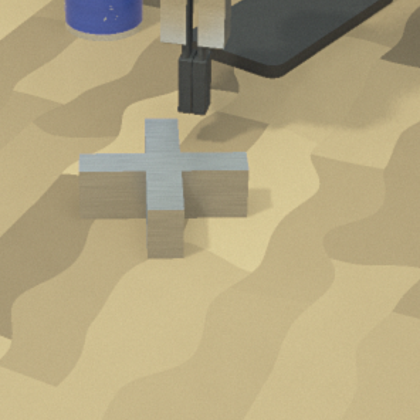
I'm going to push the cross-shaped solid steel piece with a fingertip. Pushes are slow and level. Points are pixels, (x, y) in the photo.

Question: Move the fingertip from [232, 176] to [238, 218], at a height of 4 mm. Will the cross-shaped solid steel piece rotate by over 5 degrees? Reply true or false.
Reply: true
